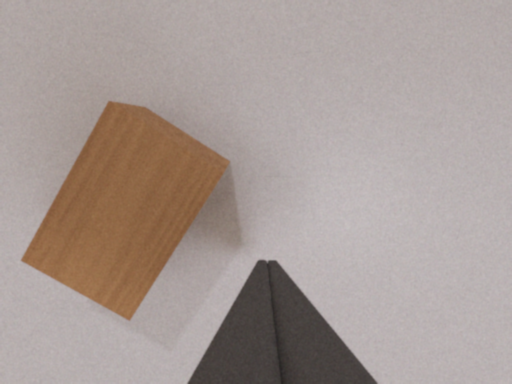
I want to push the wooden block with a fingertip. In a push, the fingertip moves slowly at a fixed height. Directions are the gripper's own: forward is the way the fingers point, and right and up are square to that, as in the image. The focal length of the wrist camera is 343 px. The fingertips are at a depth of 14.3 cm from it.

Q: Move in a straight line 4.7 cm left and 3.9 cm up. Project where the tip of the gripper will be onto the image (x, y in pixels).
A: (149, 183)

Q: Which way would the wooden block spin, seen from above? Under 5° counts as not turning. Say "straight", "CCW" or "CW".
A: CCW
